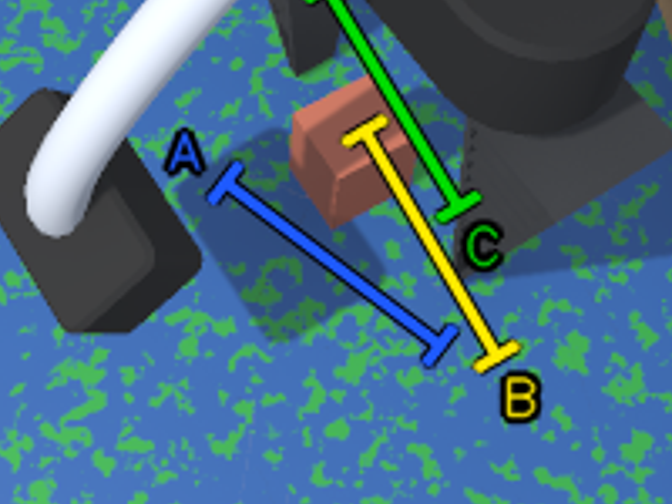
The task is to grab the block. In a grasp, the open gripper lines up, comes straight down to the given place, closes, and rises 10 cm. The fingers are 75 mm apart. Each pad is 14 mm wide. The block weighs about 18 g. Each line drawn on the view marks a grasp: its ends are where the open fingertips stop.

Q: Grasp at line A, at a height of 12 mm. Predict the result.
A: The fingers miss it, and close on air.
